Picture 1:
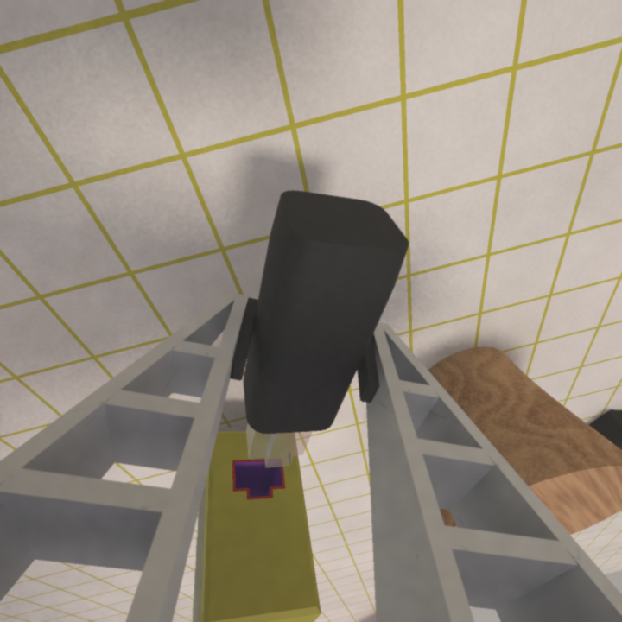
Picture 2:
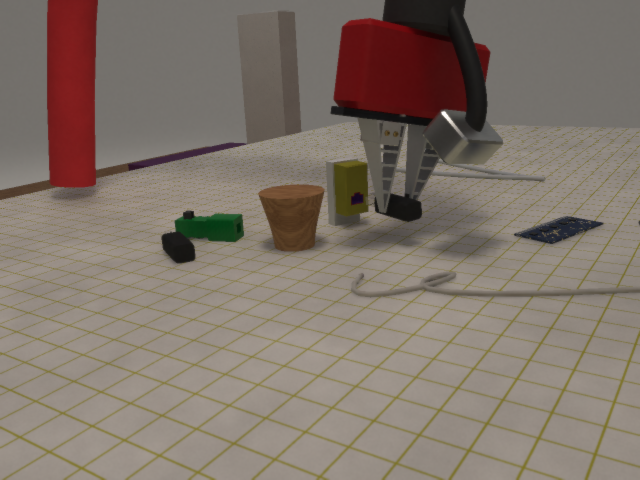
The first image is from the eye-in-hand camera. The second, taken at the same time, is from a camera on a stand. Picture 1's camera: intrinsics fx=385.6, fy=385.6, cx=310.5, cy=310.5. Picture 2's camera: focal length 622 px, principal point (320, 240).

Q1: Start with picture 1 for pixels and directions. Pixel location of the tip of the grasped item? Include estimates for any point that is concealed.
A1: (274, 443)
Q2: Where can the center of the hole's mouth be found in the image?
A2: (258, 474)
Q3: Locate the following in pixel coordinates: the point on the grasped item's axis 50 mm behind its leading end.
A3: (336, 242)
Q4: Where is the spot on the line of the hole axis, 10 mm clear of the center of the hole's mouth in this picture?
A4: (264, 453)
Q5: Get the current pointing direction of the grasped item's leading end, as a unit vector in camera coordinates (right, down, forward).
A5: [-0.23, 0.76, 0.61]
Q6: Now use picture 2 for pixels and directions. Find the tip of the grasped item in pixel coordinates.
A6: (371, 199)
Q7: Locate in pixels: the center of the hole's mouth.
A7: (357, 199)
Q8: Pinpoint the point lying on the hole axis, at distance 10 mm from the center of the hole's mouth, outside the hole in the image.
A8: (364, 201)
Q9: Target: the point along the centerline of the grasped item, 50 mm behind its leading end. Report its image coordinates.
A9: (410, 210)
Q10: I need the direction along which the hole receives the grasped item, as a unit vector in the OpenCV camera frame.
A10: [-0.53, -0.22, 0.82]
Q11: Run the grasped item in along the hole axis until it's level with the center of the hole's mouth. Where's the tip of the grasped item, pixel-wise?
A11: (356, 195)
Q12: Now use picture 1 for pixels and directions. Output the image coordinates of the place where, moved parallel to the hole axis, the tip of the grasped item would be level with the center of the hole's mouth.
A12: (260, 488)
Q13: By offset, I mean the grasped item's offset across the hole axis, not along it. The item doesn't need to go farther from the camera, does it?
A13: Yes, it does.
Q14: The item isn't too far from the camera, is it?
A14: No, it isn't.
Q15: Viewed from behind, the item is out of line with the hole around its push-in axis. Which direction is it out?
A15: Counterclockwise
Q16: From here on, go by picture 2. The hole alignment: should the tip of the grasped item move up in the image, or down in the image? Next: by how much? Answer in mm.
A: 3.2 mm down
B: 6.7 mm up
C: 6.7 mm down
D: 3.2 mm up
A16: A
